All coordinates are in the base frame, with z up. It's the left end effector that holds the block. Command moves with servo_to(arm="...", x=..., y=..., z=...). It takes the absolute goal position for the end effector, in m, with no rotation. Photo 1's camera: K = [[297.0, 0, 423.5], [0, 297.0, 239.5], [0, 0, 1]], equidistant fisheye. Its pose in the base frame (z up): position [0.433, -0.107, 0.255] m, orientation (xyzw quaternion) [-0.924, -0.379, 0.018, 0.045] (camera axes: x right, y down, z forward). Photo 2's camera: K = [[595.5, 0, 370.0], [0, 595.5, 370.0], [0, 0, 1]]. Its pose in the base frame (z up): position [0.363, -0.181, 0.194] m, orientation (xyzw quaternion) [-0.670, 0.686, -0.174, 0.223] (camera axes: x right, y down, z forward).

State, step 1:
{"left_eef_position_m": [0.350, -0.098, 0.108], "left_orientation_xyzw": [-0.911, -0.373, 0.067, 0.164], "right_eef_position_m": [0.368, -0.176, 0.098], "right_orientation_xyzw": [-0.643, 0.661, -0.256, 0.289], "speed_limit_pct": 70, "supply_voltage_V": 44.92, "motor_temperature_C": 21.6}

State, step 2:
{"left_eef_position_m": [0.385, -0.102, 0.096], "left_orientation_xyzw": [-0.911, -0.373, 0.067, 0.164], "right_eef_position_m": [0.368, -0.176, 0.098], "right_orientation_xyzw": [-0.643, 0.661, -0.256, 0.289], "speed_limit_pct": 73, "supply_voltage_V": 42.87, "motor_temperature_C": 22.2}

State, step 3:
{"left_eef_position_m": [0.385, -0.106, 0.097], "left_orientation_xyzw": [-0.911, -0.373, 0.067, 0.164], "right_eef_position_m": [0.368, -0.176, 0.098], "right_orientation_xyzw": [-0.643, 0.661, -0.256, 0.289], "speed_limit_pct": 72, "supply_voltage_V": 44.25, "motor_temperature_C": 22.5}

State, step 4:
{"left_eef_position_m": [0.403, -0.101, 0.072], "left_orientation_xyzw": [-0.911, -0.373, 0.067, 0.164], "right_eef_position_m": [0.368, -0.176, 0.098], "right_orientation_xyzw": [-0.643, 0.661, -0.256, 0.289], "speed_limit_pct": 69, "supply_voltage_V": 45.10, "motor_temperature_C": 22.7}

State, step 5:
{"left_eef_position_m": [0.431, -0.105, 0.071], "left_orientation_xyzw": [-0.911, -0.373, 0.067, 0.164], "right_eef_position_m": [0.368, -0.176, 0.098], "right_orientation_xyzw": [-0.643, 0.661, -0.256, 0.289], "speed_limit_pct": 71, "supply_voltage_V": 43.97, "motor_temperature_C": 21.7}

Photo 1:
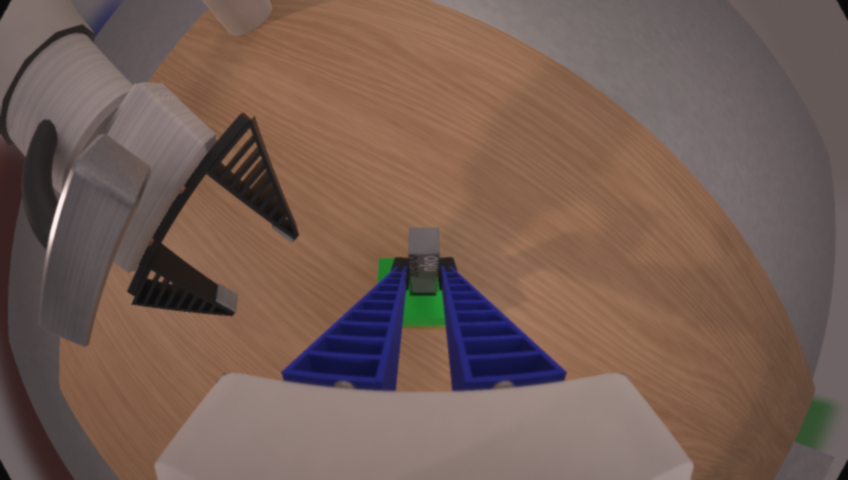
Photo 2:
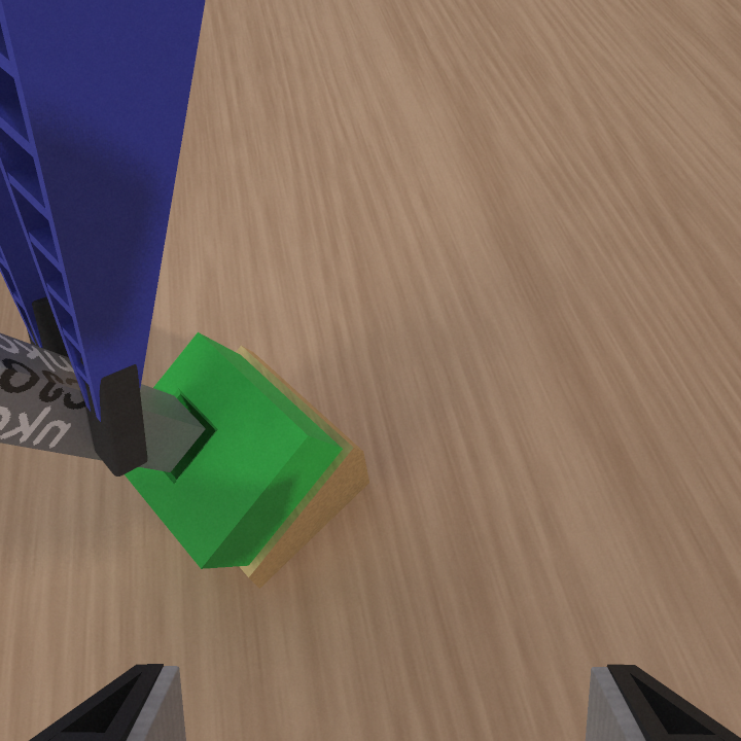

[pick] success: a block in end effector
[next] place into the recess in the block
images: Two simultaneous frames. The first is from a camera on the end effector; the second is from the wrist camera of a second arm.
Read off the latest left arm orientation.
[-0.911, -0.373, 0.067, 0.164]

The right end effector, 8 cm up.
servo_to(arm="right", x=0.368, y=-0.176, z=0.178)

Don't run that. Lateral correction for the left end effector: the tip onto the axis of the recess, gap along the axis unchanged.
servo_to(arm="left", x=0.431, y=-0.105, z=0.071)
